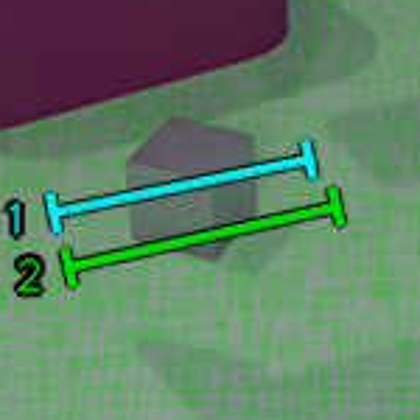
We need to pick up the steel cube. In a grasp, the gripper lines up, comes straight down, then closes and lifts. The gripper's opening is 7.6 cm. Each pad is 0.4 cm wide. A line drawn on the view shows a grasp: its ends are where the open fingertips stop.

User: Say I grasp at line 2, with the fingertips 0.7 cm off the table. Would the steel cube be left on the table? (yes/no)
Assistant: yes
